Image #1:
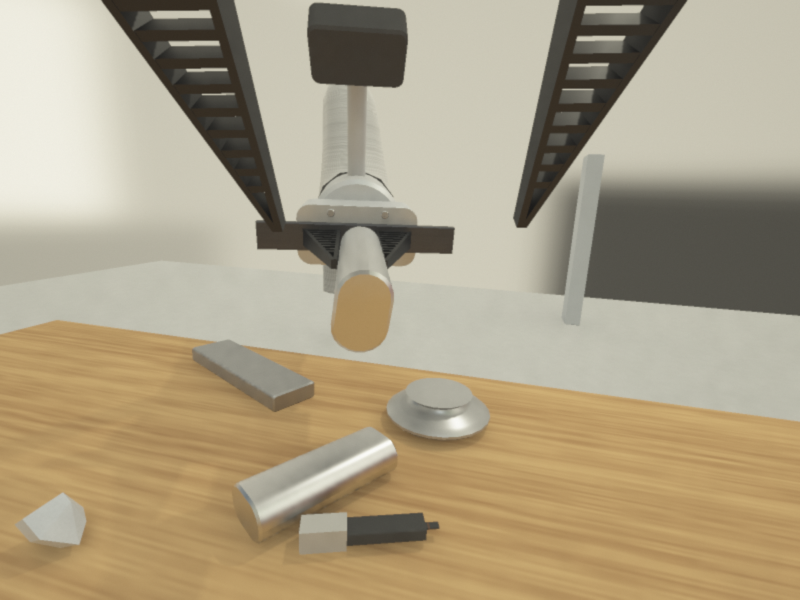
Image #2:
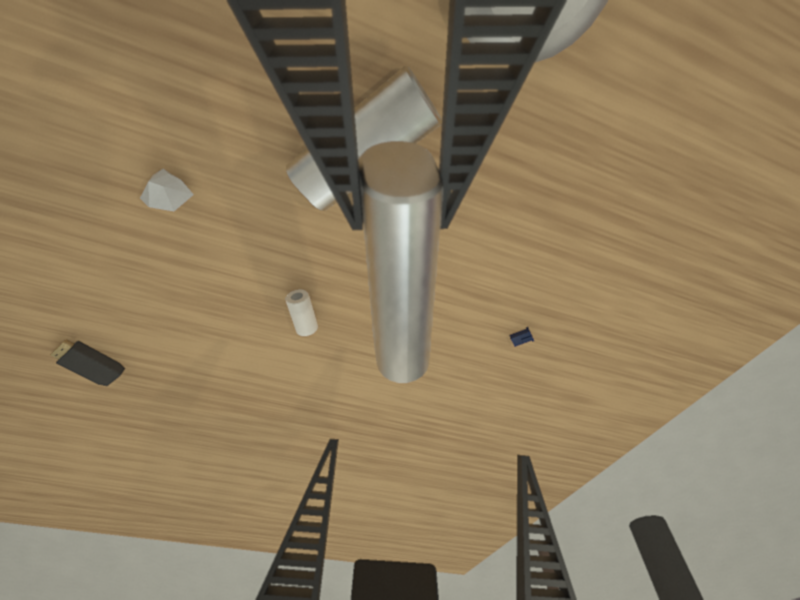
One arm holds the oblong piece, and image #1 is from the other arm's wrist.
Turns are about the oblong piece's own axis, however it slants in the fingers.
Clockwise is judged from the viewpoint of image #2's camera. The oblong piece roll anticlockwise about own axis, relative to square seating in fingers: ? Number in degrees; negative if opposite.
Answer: 8
